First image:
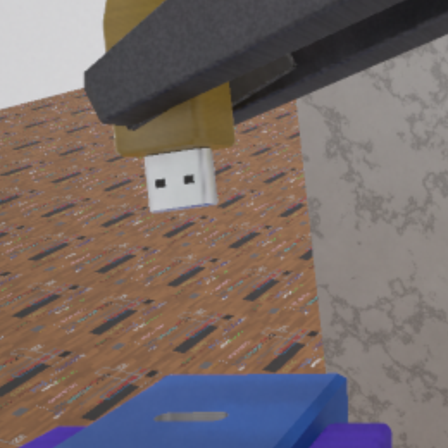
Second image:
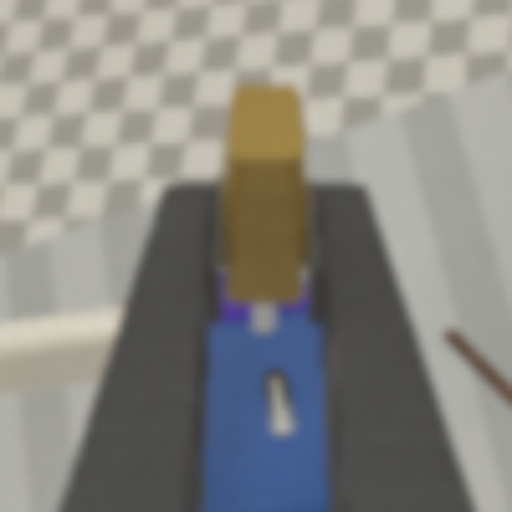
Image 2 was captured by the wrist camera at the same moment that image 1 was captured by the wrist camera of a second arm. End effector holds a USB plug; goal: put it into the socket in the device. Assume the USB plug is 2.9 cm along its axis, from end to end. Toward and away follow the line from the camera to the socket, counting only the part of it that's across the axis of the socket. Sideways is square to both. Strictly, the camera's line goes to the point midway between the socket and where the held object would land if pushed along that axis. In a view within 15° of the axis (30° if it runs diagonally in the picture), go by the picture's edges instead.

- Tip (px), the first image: (184, 209)
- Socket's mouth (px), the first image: (191, 416)
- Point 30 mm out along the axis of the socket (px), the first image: (184, 169)
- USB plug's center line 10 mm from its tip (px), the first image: (175, 126)
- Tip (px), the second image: (264, 301)
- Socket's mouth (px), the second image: (278, 401)
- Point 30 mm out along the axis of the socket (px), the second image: (263, 279)
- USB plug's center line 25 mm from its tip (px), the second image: (265, 146)
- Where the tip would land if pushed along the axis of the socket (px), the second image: (276, 401)
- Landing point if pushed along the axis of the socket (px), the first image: (190, 417)
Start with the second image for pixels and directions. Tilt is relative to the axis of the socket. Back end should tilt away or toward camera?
toward
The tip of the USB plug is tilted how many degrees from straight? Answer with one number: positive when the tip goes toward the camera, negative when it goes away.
+6.9°
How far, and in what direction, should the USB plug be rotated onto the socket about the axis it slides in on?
7.7 degrees counterclockwise
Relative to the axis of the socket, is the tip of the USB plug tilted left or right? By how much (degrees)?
Left, 4.5 degrees
